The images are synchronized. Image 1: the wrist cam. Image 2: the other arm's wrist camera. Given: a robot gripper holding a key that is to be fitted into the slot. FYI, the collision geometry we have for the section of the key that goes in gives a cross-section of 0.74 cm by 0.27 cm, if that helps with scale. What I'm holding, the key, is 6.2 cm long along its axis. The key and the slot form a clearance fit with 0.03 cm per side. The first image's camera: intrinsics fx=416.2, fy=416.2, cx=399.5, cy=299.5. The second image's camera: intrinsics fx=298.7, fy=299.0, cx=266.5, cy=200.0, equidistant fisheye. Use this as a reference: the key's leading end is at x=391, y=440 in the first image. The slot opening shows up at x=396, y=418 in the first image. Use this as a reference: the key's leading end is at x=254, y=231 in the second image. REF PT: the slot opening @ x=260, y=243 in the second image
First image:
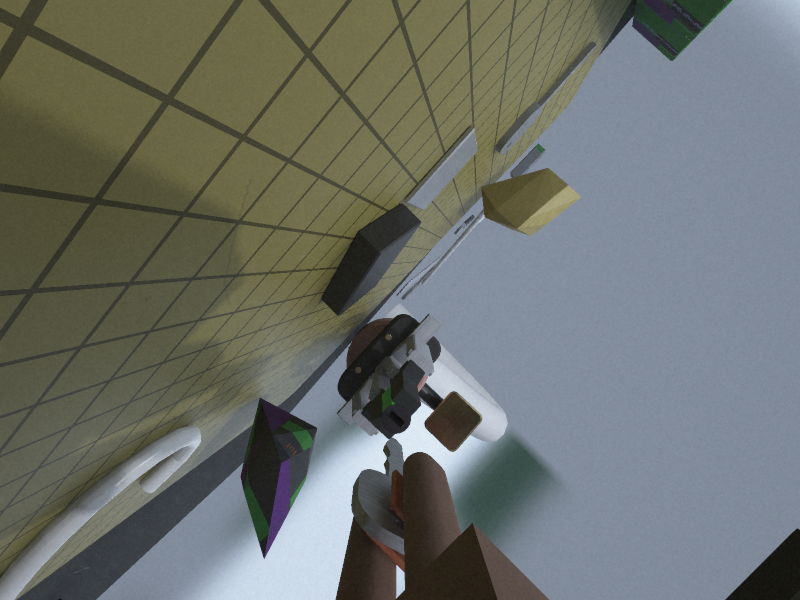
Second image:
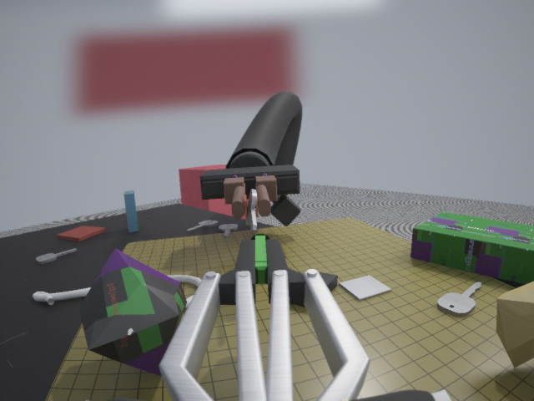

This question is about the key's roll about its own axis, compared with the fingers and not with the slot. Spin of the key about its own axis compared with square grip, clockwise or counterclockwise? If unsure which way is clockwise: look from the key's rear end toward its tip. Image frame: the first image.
counterclockwise
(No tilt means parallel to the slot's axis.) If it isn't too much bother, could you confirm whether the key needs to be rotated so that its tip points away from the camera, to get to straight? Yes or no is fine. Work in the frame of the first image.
Yes
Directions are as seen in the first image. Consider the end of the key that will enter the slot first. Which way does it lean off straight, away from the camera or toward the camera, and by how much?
Toward the camera, 5°
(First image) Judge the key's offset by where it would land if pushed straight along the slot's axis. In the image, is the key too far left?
Yes
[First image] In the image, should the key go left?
No
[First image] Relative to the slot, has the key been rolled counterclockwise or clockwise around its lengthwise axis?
counterclockwise
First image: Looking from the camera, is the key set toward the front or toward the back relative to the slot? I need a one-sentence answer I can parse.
It is set toward the back.
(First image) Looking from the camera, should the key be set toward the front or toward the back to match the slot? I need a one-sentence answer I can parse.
It should be set toward the front.
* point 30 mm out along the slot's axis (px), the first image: x=399, y=442
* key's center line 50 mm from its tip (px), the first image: x=397, y=517
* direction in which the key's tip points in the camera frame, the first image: [-0.05, -0.10, 0.99]
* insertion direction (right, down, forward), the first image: [-0.05, -0.01, 1.00]
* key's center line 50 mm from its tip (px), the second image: x=250, y=206
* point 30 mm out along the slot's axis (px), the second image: x=259, y=226
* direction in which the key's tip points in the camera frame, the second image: [0.10, 0.33, -0.94]
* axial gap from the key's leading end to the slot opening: 19.2 mm
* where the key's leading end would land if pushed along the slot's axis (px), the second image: x=254, y=242
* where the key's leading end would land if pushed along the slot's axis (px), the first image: x=390, y=426
